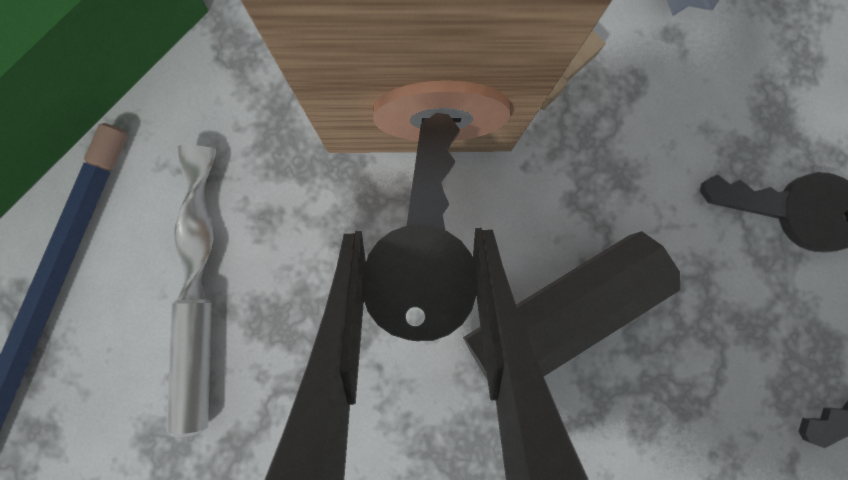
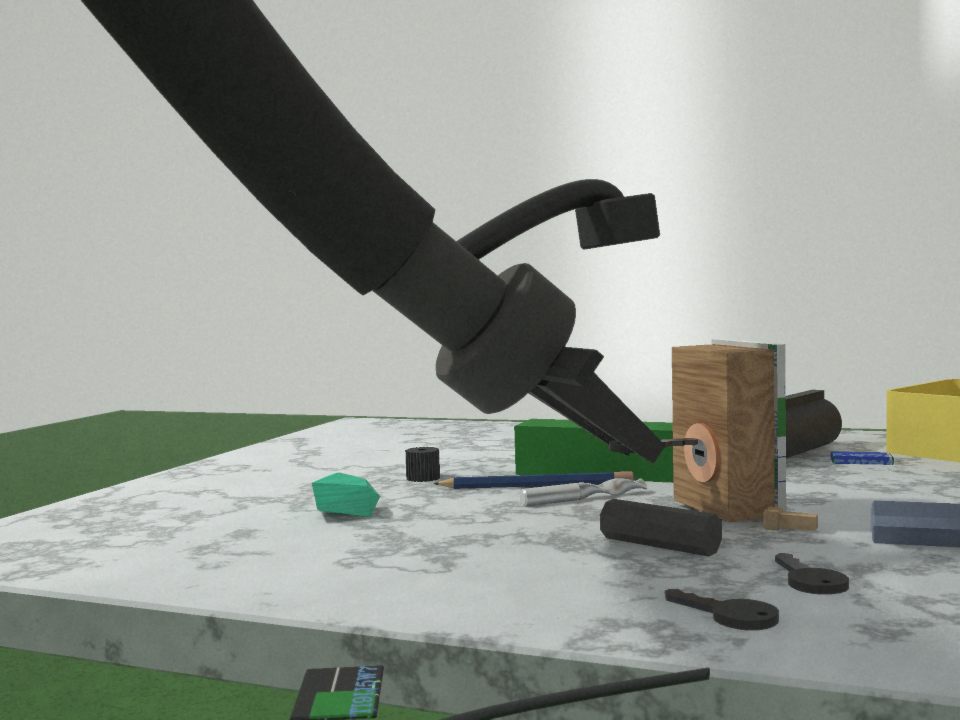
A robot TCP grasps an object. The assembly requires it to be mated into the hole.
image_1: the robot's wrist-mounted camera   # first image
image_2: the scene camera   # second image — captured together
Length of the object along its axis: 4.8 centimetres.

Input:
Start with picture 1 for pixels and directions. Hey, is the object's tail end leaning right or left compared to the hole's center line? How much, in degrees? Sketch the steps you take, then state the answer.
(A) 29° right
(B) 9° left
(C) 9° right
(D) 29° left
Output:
Tip at [442, 115]
30 mm back along its center line: [424, 251]
If it were straight, that would be at [445, 252]
The difference has a component of 21.1 px left
At about 4.74 px/mm, that's 21.1 / 4.74 = 4.5 mm
Its tail end leans asin(4.5 / 30) = 9° that way, so its tip points right
=> B
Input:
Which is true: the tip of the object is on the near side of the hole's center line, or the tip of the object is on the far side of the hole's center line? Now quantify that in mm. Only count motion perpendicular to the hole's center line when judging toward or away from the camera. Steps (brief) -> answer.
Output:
Picture 1: tip at [442, 115], hole at [441, 120]
Picture 2: tip at [696, 441], hole at [699, 452]
Let g be the gap along the axis, d the offset away from picture 1's camera, and s the offset to the right in picture 1
s ≈ 0.2 mm
In picture 1 it looks -0.9 mm out along the axis: 0.94 g + 0.35 d = -0.9
In picture 2 it looks -6.3 mm across the axis (down is positive): 0.99 d + 0.15 s = -6.3
Solving: g = 1.4 mm, d = -6.4 mm
=> Near side, 6.4 mm
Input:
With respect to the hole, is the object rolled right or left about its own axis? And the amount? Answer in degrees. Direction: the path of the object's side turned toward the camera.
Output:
Left, 1°
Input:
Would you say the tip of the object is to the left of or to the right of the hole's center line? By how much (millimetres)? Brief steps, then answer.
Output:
Tip at [442, 115], hole at [441, 120]
Gap along the axis ≈ 1.4 mm
Pushed straight in, it lands at [442, 109]
Its miss has a component of 1.0 px right
Scale that way ≈ 4.45 px/mm
Offset = 1.0 / 4.45 = 0.2 mm
=> Right, 0.2 mm
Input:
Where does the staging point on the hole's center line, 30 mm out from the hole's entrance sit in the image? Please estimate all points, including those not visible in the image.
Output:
[444, 249]
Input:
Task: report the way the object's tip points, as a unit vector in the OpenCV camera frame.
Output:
[0.13, -0.98, 0.12]
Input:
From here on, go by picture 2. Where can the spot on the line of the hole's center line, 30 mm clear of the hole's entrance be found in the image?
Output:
[650, 457]
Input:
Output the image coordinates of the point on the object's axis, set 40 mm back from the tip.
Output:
[625, 446]
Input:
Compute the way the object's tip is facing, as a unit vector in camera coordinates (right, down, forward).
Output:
[0.98, -0.05, 0.18]
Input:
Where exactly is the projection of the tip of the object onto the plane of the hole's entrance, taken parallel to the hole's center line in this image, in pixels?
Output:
[699, 440]
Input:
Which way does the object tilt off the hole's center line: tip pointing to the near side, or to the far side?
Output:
Near side
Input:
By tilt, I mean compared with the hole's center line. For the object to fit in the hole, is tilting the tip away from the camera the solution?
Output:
Yes
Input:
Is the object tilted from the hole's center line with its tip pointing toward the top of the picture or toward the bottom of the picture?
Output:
Down
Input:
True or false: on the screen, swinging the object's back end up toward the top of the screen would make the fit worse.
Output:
True
